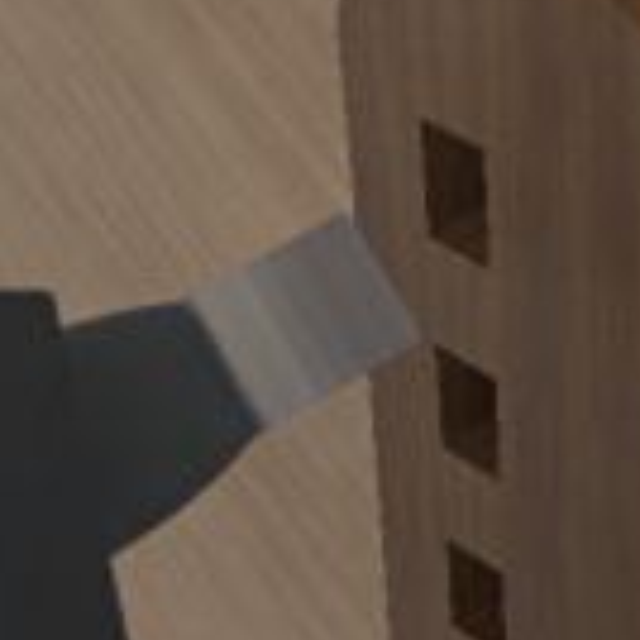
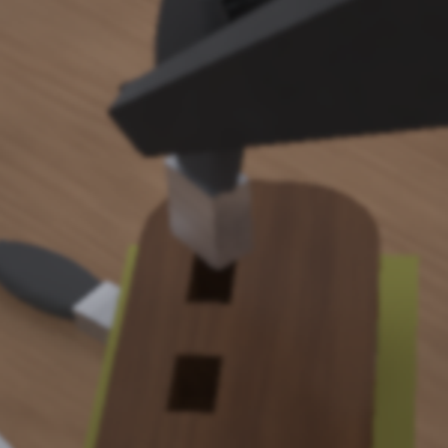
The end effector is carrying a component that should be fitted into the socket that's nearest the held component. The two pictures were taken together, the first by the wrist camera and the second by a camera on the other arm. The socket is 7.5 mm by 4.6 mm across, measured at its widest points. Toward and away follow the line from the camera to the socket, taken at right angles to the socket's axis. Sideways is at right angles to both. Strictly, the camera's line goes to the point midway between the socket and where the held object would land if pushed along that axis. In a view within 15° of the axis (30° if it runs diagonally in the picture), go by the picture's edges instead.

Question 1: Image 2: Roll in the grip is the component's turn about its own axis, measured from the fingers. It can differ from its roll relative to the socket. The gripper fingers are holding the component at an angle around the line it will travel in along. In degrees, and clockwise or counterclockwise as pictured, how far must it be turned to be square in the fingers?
32 degrees, counterclockwise
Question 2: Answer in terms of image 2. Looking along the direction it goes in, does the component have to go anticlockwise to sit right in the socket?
No
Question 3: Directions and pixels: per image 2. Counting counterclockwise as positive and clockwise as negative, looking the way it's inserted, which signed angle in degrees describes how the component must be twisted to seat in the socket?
-44°
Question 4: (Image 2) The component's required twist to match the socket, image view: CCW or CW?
CW
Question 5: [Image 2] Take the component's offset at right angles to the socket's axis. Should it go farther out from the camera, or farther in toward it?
Farther out from the camera, 1.8 mm.
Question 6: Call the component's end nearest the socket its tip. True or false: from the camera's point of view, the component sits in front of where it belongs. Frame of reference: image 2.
True
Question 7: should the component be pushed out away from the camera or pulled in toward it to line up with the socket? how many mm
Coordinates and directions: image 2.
pushed out away from the camera, 1.8 mm
